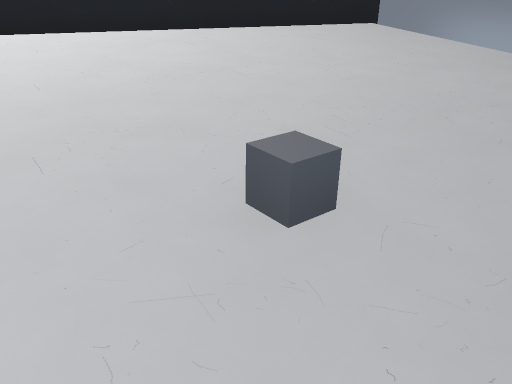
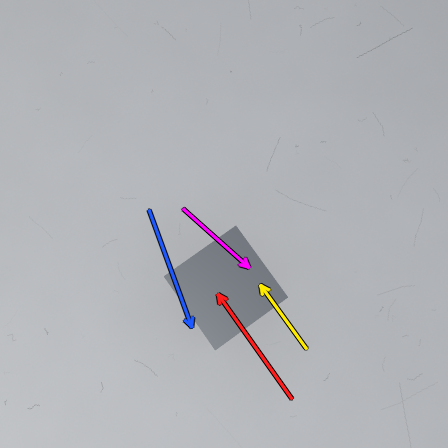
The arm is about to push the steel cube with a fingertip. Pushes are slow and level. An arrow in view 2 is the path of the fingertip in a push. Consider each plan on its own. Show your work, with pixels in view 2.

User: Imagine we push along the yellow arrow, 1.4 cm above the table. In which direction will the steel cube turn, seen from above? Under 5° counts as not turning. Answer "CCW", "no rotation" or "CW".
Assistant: Center of mass: (225, 289)
Path: (306, 348) to (260, 285)
Looking along the push, its line passes 1.3 cm right of the center of mass.
Pushing on the right turns it counterclockwise.
Answer: CCW

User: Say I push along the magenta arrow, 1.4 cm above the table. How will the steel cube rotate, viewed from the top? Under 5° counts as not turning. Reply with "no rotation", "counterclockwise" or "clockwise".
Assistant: Center of mass: (225, 289)
Path: (183, 209) to (248, 267)
Looking along the push, its line passes 1.3 cm left of the center of mass.
Pushing on the left turns it clockwise.
Answer: clockwise
